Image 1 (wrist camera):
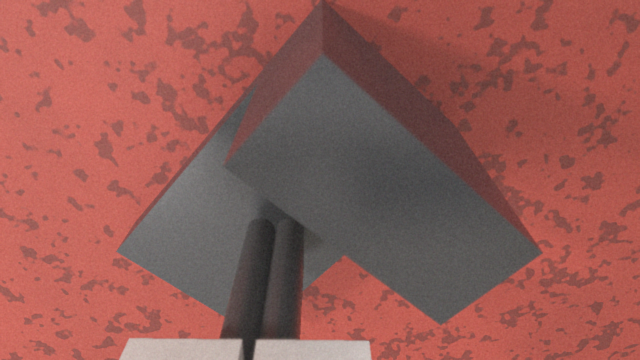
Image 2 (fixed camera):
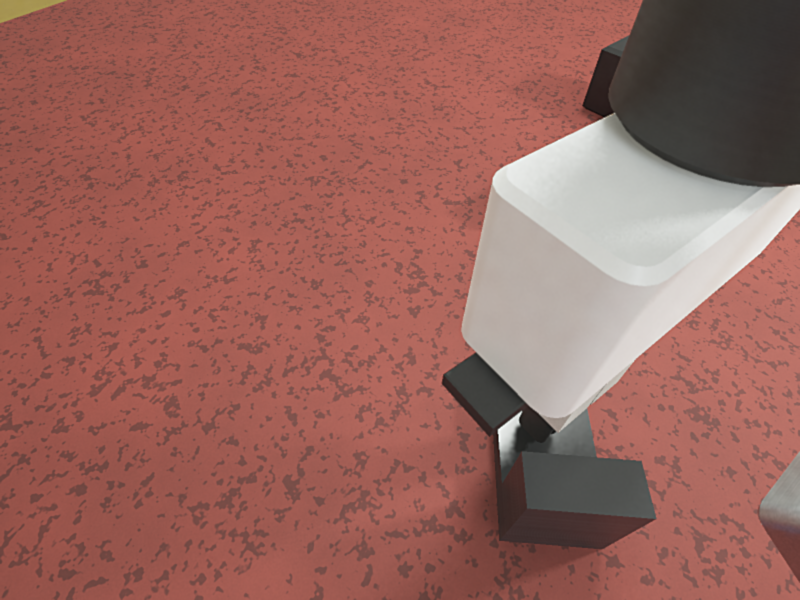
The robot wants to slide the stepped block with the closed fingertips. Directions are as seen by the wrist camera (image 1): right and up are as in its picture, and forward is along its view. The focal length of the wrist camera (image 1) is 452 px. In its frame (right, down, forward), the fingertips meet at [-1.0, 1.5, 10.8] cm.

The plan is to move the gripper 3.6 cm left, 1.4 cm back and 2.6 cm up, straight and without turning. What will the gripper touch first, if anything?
Nothing
